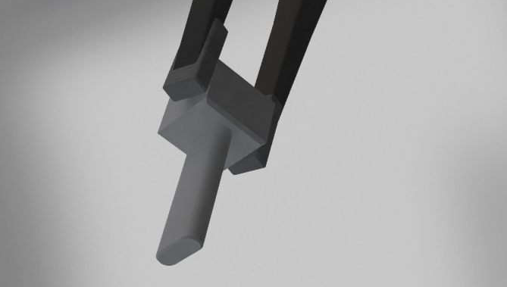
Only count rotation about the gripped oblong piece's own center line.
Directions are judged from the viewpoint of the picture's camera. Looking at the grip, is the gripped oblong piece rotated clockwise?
No
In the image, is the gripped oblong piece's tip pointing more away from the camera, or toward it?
Toward
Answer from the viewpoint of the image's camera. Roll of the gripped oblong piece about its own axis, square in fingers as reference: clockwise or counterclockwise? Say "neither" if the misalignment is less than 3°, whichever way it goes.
Counterclockwise
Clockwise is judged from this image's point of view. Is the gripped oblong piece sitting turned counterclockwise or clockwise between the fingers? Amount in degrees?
Counterclockwise, 17°
